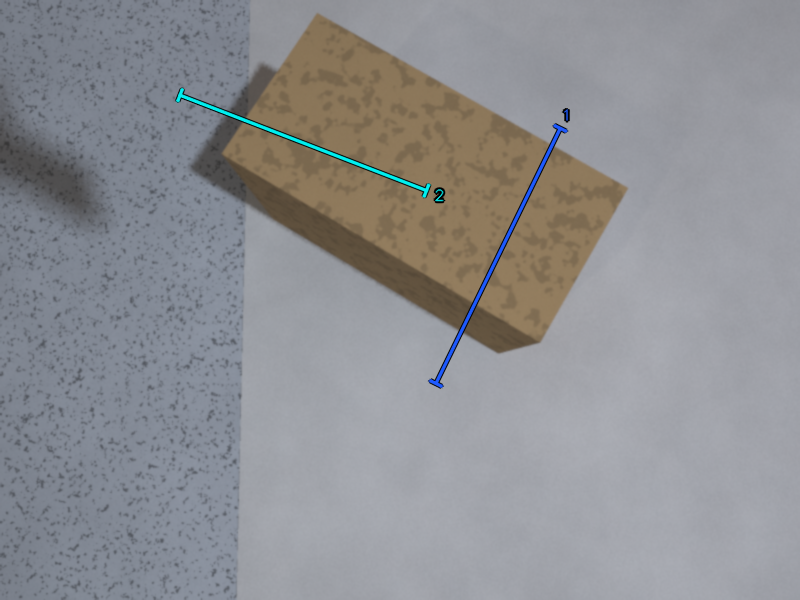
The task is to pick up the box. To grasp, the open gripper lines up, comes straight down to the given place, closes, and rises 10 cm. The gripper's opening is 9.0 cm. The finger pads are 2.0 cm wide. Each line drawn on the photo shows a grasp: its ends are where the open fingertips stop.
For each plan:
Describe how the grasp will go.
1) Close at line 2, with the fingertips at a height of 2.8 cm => A finger hits the box on the way in.
